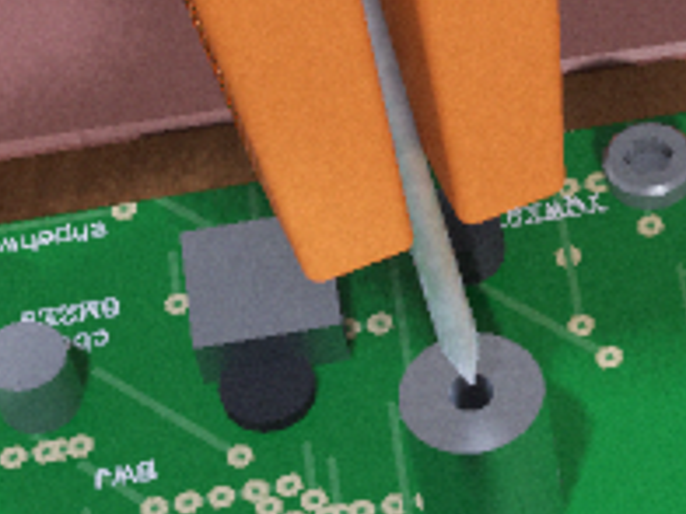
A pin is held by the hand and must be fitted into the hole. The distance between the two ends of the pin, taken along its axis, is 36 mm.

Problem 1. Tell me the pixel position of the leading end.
[471, 382]
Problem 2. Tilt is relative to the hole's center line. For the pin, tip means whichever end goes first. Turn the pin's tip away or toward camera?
away
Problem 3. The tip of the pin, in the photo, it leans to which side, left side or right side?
right
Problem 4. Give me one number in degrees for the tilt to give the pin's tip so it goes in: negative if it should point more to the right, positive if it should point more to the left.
+4°
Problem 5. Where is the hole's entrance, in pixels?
[471, 392]
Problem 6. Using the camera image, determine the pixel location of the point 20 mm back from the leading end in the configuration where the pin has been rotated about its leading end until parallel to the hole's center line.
[428, 170]
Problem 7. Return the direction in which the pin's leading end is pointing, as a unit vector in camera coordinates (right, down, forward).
[0.12, 0.63, 0.77]
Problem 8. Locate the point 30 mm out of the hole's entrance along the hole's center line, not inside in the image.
[403, 64]
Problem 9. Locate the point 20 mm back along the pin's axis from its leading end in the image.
[397, 135]
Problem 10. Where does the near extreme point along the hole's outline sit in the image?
[474, 410]
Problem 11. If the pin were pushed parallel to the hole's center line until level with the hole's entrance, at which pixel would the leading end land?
[475, 400]
